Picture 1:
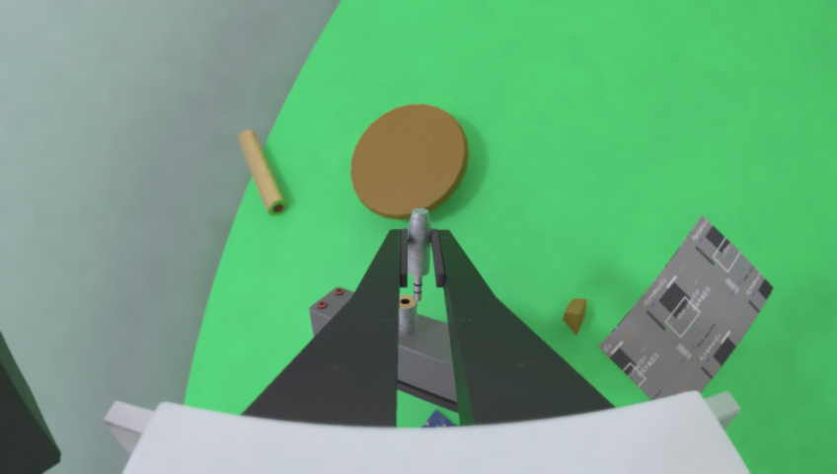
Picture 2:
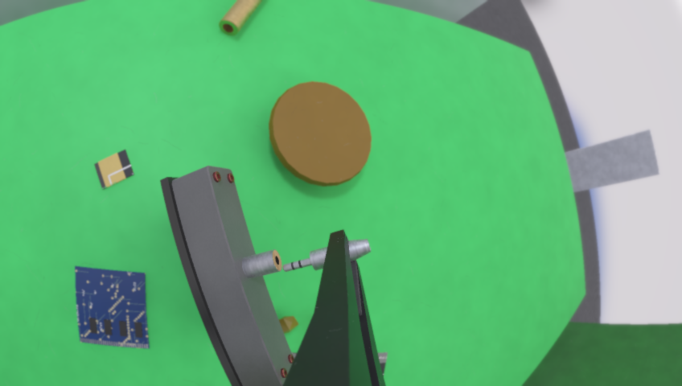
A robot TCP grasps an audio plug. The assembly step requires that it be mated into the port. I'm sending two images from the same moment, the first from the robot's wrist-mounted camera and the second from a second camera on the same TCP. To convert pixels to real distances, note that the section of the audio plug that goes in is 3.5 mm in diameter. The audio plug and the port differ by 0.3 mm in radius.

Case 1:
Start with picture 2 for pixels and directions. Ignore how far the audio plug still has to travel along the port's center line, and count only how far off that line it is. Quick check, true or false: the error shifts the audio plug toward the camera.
False

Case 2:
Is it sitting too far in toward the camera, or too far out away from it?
Too far out away from it

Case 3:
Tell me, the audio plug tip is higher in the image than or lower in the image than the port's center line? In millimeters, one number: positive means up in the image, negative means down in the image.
-4.1
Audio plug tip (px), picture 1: [417, 300]
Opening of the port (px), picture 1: [405, 301]
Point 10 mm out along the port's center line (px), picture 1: [405, 281]
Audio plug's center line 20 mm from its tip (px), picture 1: [418, 257]
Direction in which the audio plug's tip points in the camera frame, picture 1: [-0.03, 0.91, 0.42]
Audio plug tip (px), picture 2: [283, 268]
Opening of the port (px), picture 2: [277, 260]
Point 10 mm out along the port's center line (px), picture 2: [298, 254]
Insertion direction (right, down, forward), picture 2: [-0.95, 0.29, 0.10]
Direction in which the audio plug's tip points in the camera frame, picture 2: [-0.95, 0.29, 0.10]
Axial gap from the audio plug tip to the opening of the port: 1.0 mm
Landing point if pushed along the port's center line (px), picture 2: [281, 268]
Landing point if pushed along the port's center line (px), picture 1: [417, 302]
